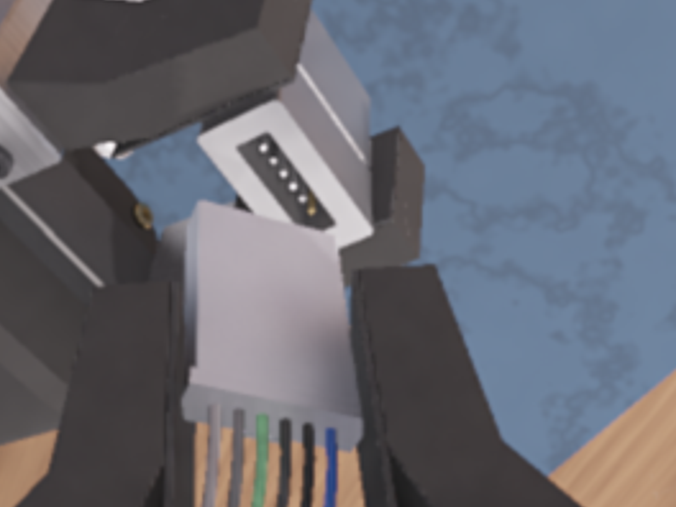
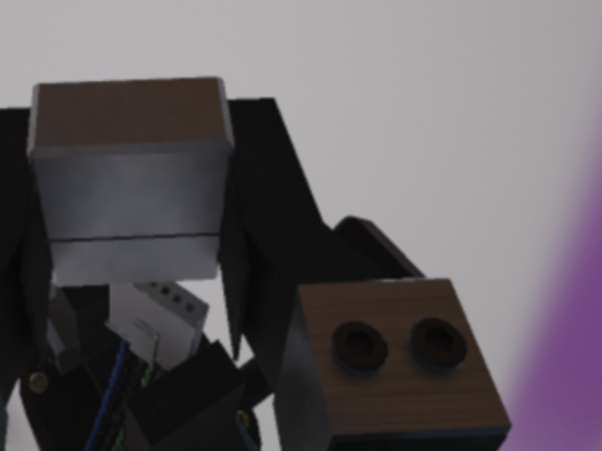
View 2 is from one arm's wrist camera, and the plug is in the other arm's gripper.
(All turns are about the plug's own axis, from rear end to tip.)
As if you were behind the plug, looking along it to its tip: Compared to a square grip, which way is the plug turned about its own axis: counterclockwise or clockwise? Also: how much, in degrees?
Clockwise, 23 degrees
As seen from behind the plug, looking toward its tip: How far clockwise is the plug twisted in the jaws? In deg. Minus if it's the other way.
23
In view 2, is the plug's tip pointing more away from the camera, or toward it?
Toward
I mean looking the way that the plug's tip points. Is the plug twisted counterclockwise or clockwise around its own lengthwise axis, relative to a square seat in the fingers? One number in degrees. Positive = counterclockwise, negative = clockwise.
-23
